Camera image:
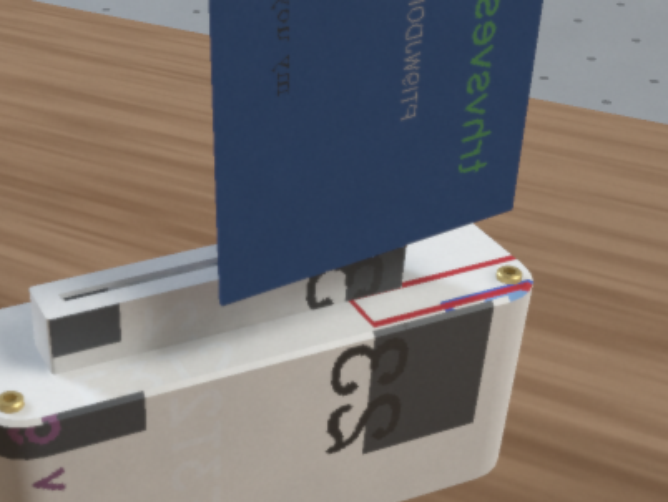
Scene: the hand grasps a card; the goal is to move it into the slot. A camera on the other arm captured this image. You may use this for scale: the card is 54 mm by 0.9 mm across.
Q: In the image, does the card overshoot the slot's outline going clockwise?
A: No.
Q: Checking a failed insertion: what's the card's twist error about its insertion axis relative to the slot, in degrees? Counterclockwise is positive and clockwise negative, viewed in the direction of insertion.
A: 4°
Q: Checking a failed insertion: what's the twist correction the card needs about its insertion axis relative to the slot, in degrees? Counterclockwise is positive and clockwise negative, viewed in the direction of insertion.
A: -4°
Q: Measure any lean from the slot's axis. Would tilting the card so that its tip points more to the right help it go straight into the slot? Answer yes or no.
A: no
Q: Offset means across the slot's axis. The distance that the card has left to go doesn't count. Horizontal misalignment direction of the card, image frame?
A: right
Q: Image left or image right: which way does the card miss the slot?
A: Image right
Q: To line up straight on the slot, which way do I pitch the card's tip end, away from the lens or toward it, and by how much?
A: Toward the lens, 2°
